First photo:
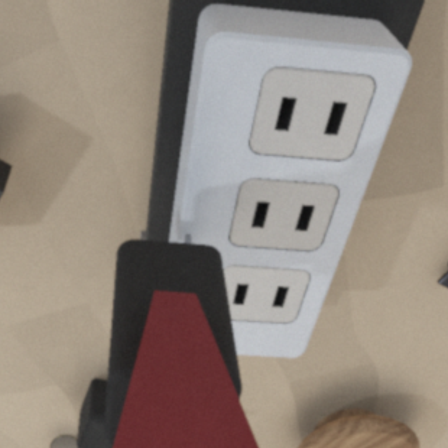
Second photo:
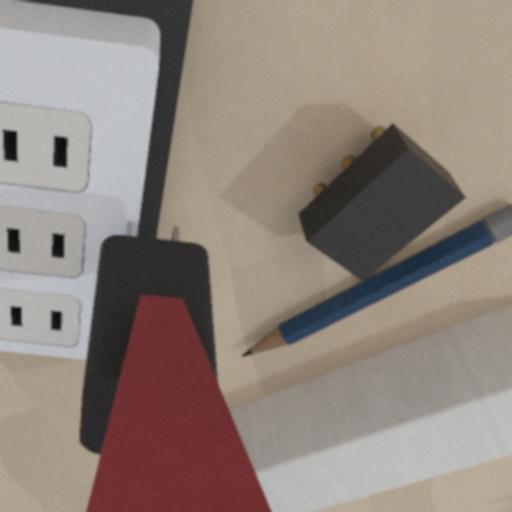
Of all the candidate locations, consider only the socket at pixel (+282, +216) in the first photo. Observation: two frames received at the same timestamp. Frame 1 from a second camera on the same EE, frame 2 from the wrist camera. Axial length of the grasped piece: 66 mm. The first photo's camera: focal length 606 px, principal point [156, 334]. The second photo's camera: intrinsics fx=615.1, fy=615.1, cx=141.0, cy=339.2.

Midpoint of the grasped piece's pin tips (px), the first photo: [164, 240]
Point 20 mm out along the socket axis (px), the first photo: [295, 259]
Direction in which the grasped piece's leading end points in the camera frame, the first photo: [-0.01, -0.66, 0.75]
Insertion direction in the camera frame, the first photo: [-0.02, -0.69, 0.72]
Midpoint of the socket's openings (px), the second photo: [35, 243]
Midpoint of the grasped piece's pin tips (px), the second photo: [152, 231]
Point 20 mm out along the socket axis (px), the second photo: [23, 286]
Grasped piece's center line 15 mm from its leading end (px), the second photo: [150, 266]
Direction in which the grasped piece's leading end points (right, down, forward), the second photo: [0.03, -0.71, 0.70]
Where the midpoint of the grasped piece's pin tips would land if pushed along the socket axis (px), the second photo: [152, 228]
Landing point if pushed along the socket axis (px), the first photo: [164, 237]
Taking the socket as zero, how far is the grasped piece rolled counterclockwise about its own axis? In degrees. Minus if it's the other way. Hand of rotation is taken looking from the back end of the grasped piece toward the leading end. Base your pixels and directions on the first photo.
0
